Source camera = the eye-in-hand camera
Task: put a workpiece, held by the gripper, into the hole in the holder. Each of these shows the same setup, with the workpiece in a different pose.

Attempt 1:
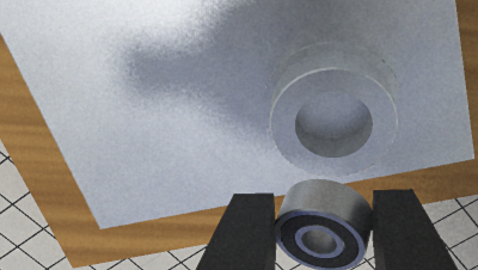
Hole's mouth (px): [333, 125]
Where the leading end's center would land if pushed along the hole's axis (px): [325, 125]

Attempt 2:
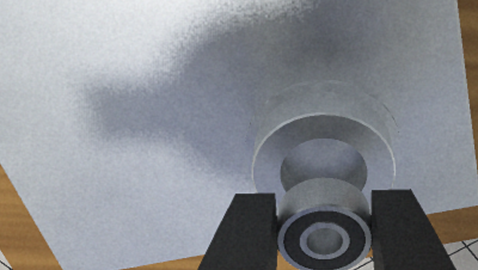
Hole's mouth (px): [323, 174]
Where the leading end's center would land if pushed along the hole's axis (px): [322, 175]
